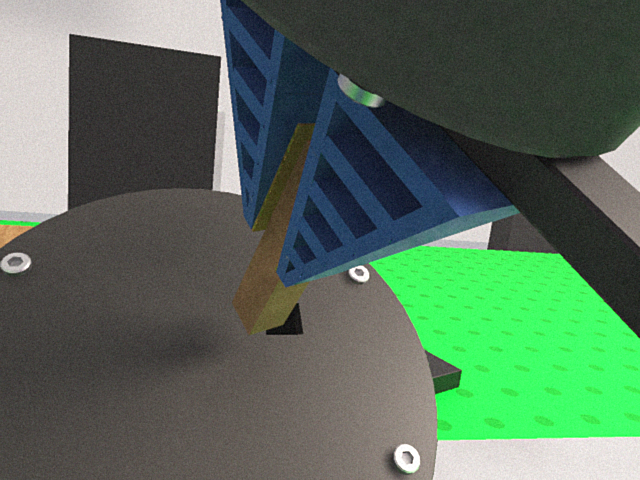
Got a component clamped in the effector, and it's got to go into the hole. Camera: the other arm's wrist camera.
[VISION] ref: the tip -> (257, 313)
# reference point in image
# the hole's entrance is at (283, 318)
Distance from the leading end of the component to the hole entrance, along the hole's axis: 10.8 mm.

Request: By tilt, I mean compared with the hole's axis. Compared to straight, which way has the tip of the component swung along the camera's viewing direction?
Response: Toward the camera

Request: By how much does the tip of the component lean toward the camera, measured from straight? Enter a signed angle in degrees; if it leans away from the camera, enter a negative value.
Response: 3°

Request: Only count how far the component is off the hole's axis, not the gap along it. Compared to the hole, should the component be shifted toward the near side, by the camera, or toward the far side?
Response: Toward the far side, 8 mm.

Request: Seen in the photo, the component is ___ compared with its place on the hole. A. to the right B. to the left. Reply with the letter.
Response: B

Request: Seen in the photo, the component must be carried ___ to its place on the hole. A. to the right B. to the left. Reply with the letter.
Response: A
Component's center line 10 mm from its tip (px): (270, 289)
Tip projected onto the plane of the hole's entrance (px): (250, 336)
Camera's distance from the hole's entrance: 13.1 cm
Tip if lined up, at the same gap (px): (291, 295)

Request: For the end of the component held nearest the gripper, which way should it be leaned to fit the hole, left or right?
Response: left

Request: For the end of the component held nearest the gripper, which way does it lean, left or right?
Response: right
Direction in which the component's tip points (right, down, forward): [-0.38, 0.65, 0.66]

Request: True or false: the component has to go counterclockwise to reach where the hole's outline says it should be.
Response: False.

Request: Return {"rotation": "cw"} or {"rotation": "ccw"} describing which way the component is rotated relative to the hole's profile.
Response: {"rotation": "ccw"}
